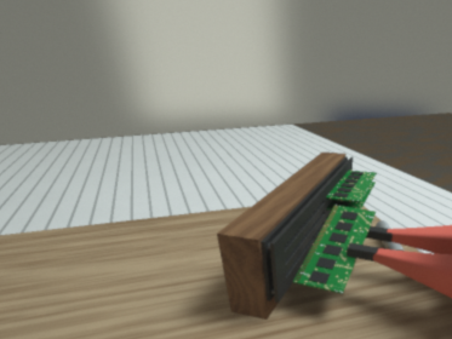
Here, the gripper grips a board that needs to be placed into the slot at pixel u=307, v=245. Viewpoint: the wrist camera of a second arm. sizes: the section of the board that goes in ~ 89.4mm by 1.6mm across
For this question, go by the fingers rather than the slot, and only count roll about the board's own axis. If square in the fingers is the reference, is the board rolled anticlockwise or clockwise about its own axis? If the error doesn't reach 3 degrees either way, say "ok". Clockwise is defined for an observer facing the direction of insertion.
anticlockwise
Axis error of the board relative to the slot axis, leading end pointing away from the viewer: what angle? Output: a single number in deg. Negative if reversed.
3
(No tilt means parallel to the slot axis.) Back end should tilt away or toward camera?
away
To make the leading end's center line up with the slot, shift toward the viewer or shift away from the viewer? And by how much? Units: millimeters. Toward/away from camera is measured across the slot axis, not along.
Can't tell exactly from this view: probably between 2.0 mm away and 16.0 mm away. I'd look again from closer, or from another side.
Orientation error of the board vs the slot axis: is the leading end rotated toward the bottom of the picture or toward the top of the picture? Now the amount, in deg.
up, 2 degrees
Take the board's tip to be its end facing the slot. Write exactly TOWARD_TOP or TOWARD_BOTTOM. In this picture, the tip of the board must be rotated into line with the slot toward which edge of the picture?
TOWARD_BOTTOM
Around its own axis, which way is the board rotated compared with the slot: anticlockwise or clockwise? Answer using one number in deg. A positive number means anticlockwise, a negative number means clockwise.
15
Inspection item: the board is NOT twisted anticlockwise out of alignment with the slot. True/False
False
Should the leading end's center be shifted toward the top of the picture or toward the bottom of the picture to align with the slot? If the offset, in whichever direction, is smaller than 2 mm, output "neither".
down
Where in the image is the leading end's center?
[316, 240]
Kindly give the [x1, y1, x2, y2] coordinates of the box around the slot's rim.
[286, 221, 324, 277]
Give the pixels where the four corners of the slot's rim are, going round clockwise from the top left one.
[324, 221], [324, 224], [286, 277], [286, 273]
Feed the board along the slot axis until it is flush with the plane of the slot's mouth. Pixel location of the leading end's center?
[306, 238]
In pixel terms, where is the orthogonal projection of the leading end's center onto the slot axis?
[317, 247]
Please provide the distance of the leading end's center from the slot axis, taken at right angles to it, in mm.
8.1 mm
